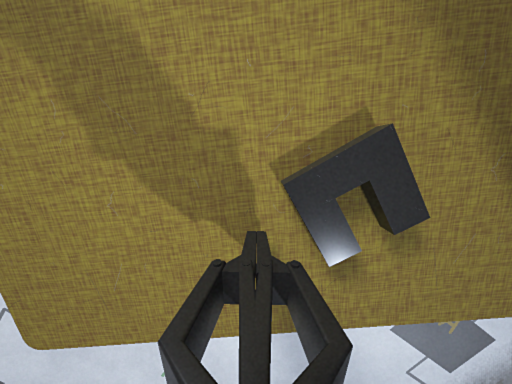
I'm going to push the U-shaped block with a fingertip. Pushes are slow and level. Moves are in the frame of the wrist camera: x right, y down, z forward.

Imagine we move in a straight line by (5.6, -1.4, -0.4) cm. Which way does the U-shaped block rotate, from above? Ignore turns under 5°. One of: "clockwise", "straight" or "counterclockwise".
counterclockwise

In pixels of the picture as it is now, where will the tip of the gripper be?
(335, 226)

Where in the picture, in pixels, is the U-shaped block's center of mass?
(350, 194)

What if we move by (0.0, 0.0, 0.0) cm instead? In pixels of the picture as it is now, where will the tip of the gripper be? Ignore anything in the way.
(256, 244)
